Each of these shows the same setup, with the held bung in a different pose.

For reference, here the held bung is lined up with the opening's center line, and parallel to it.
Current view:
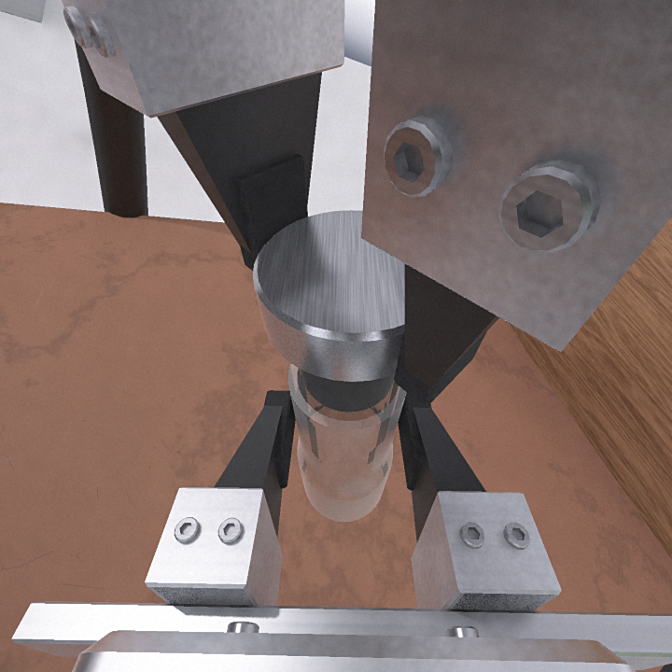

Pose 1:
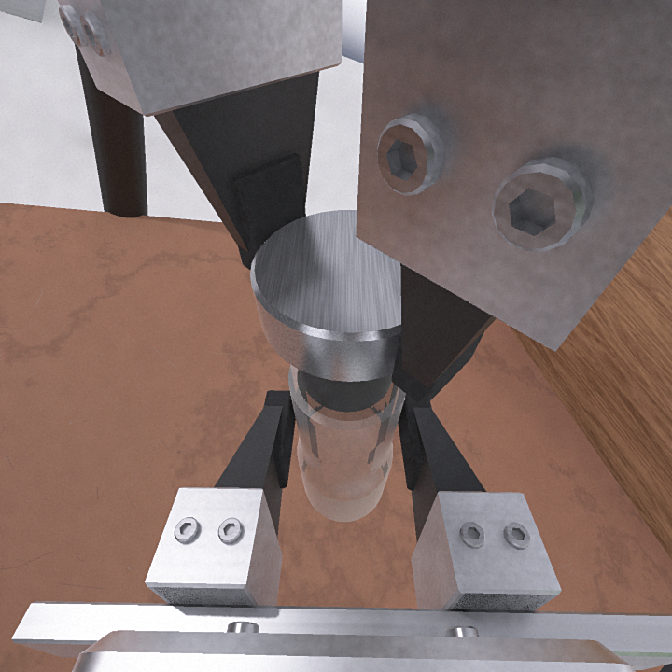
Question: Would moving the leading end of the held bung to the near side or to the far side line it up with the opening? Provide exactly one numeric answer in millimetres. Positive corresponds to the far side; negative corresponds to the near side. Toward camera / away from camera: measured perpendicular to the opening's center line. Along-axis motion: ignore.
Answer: 0

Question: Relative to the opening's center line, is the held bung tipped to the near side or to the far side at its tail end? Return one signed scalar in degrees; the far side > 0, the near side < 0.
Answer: 0.0
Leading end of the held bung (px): [346, 370]

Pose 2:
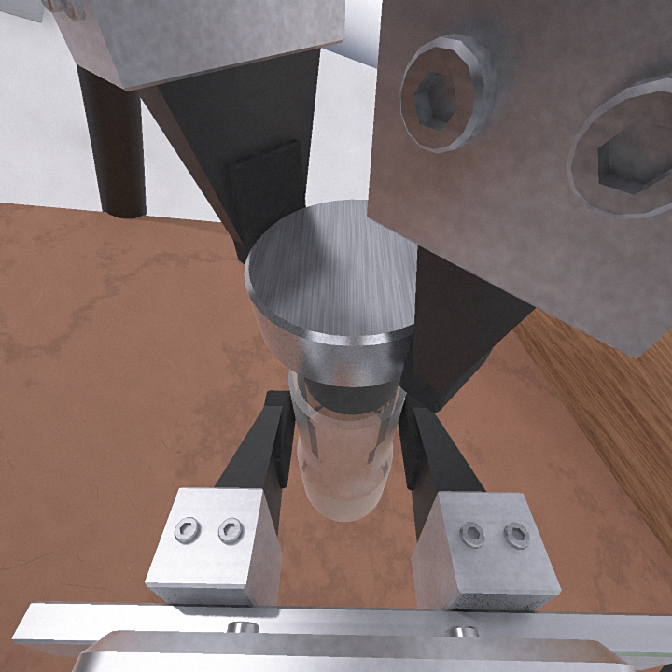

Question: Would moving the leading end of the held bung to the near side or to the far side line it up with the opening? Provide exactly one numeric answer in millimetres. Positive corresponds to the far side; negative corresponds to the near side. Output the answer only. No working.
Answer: 3

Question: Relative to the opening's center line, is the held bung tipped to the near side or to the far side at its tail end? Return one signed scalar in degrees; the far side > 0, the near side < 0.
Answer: -1.6
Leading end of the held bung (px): [352, 370]
